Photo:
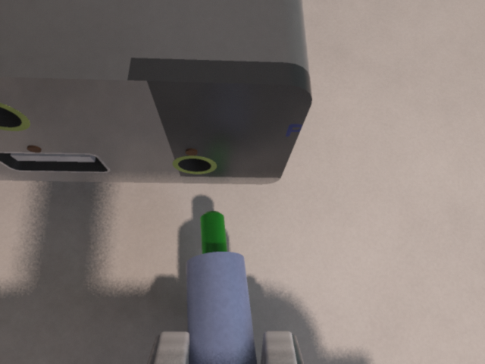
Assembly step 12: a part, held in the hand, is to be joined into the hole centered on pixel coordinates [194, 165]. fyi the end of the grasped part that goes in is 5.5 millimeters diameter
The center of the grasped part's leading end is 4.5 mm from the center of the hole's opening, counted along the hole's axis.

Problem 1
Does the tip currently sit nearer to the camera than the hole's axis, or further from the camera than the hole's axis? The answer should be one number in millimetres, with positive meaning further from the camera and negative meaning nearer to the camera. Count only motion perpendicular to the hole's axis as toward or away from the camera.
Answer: 17.2

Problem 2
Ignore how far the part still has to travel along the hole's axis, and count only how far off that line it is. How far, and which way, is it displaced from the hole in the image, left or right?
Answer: 4.0 mm right

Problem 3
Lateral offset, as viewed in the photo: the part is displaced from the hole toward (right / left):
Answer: Right

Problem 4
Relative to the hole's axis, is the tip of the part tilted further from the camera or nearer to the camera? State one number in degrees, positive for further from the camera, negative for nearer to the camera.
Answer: 9.9

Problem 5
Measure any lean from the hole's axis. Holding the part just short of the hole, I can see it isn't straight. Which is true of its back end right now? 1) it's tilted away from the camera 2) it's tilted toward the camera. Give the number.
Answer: 2

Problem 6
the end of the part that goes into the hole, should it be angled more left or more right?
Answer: right

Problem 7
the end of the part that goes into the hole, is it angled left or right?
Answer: left
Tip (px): [211, 214]
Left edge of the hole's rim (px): [178, 164]
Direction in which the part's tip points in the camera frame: [-0.12, -0.85, 0.52]
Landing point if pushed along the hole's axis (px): [212, 195]
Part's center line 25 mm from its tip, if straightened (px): [207, 335]
